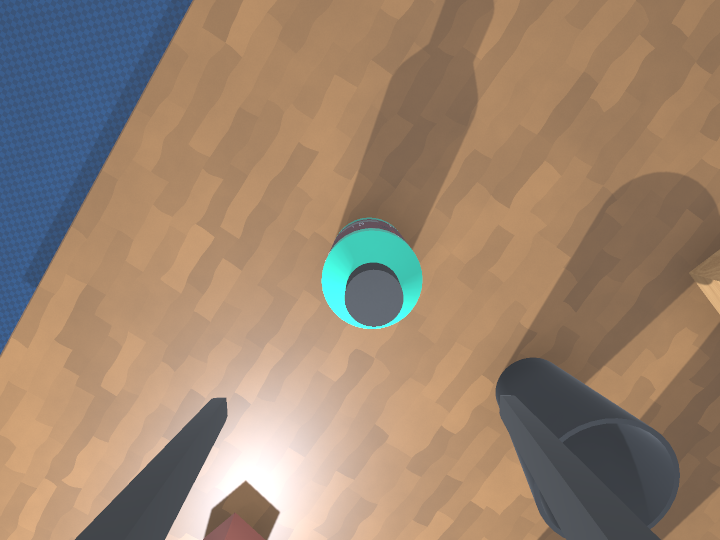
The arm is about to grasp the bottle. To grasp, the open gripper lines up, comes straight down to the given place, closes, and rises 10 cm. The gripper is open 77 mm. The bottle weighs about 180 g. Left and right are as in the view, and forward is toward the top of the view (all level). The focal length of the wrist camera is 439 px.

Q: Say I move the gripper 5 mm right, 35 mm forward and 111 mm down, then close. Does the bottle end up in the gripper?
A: No

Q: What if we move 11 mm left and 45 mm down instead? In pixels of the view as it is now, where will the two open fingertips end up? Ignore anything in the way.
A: (233, 347) and (435, 346)

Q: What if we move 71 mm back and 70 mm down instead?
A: (280, 469) and (444, 468)

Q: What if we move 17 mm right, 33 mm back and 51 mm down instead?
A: (309, 417) and (496, 416)

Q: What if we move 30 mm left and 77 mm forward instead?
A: (89, 122) and (399, 118)
